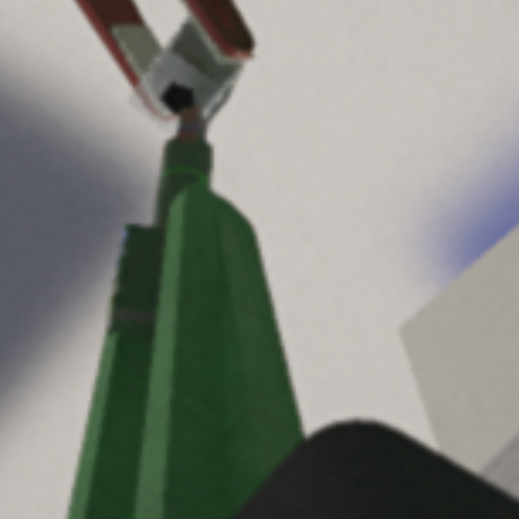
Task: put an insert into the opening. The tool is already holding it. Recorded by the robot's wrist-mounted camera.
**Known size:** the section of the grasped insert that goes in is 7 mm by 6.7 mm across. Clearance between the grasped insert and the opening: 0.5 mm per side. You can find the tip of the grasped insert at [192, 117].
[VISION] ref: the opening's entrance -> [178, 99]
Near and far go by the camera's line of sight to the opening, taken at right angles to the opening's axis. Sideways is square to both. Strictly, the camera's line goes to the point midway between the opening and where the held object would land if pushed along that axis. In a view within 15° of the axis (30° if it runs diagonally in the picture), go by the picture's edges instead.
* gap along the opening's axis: 2.7 mm
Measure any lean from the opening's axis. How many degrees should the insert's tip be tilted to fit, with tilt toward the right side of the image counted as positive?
9°
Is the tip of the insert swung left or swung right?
It's swung left.
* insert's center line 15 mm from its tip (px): [188, 149]
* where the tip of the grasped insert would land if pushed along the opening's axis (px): [195, 111]
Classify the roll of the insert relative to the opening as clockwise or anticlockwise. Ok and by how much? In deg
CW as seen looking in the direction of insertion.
Unclear from this view: somewhere between 13° anticlockwise and 43° anticlockwise. I'd look again from closer, or from another side.
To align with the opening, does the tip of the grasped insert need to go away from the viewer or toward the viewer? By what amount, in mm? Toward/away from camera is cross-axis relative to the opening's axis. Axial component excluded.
0.8 mm toward
